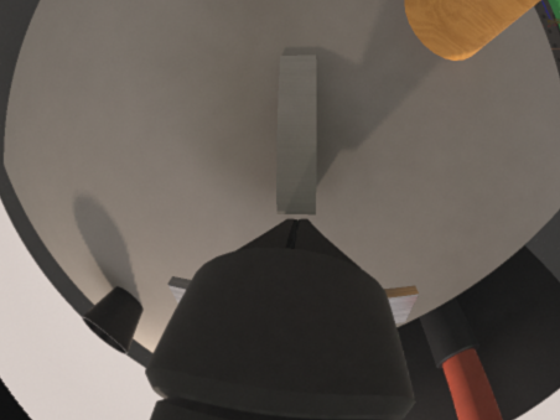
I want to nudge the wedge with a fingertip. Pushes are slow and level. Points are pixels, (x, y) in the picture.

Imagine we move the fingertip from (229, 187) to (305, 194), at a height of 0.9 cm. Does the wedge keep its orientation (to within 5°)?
No.
